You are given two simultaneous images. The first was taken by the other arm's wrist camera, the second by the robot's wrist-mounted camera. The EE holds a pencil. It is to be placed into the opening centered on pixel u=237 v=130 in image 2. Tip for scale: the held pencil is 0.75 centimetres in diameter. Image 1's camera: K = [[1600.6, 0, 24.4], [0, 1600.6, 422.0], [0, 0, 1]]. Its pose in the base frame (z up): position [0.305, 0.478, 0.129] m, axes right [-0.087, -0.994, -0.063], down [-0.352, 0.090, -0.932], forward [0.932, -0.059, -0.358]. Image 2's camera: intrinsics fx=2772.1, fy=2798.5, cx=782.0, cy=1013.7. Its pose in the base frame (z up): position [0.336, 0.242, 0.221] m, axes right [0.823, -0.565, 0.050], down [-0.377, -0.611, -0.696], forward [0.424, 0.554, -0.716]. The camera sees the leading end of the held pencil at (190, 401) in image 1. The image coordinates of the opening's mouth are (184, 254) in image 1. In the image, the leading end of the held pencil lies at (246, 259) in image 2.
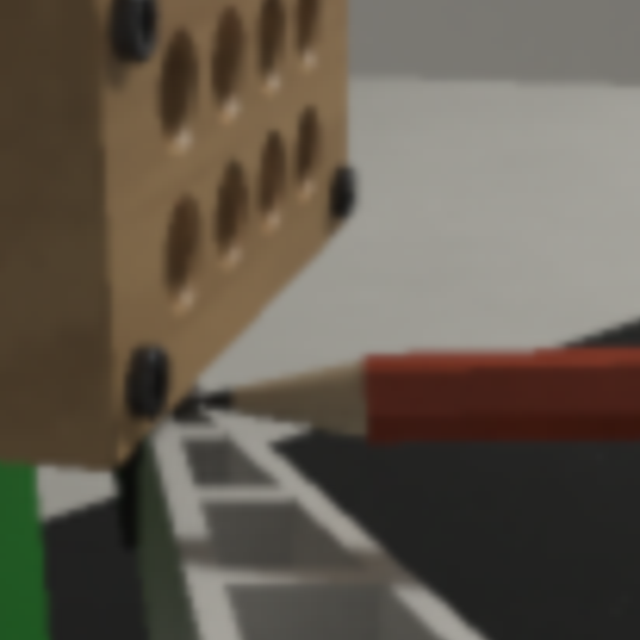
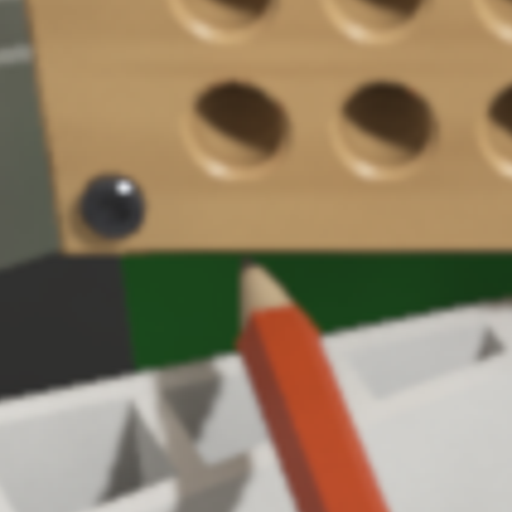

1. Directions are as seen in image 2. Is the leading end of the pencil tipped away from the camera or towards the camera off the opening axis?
Away

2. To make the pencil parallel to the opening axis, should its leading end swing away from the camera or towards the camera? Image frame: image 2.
Towards

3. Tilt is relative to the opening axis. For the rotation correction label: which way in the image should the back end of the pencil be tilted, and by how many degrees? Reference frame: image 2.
Left, 13°

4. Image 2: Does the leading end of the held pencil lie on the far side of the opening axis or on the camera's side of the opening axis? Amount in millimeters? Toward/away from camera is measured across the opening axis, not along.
Far side, 12.7 mm

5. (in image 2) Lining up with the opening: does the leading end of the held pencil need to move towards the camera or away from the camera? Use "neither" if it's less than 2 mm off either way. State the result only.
Towards
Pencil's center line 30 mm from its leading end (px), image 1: (561, 394)
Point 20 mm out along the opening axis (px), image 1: (431, 267)
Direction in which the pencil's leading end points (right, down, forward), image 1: [-0.98, 0.02, 0.21]
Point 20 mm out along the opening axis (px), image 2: (227, 249)
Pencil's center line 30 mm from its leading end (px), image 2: (312, 432)
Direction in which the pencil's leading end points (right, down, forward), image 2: [-0.32, -0.67, 0.67]
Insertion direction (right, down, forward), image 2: [-0.10, -0.72, 0.69]
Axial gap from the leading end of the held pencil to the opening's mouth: 0.2 mm
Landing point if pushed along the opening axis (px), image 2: (246, 258)
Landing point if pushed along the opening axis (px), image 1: (187, 401)
